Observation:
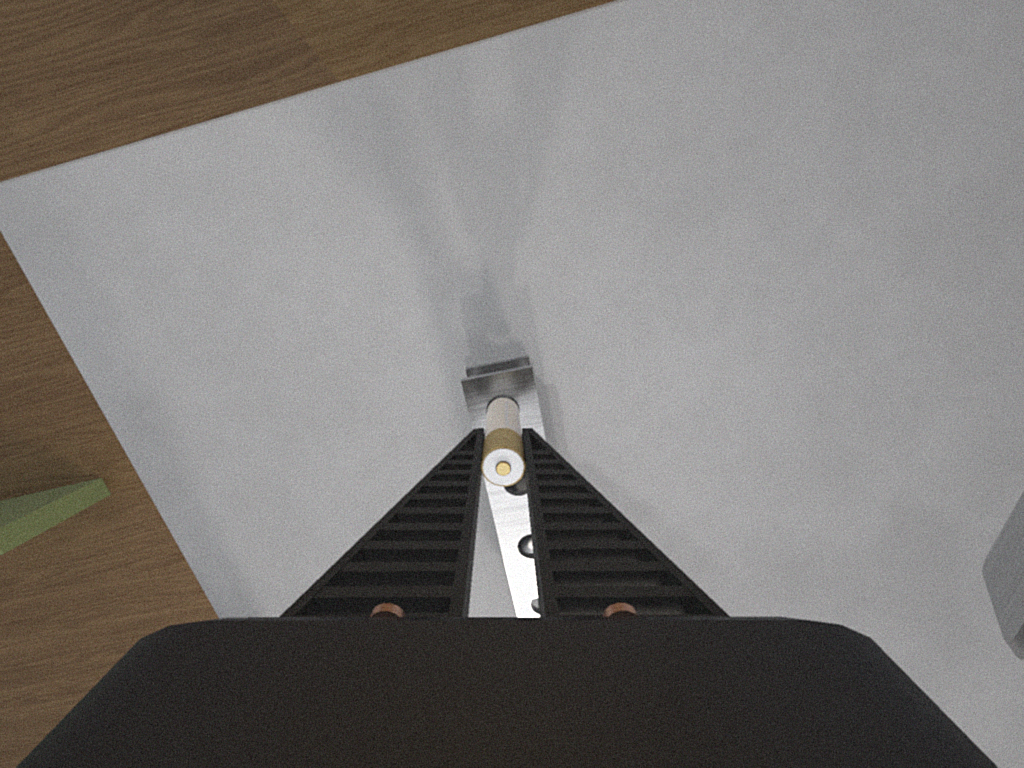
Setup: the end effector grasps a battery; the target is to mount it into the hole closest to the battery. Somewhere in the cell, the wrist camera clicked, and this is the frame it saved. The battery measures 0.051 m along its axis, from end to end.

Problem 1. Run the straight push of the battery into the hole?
Yes. It's lined up and straight, so slide it straight in.
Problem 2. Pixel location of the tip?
(503, 412)
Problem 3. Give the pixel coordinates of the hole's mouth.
(502, 410)
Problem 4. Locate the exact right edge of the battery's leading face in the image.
(519, 412)
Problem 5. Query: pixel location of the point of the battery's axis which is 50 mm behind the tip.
(503, 467)
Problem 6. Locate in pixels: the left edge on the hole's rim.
(486, 410)
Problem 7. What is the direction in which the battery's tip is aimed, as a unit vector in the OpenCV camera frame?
[0.00, -0.27, 0.96]
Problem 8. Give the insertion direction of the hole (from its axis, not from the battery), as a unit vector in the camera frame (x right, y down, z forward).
[0.00, -0.27, 0.96]
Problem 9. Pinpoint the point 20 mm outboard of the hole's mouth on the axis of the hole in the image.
(502, 427)
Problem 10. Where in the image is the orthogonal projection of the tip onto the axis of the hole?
(502, 412)
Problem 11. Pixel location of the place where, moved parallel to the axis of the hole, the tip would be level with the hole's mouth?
(503, 410)
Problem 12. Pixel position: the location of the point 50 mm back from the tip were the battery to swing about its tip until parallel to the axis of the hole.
(503, 467)
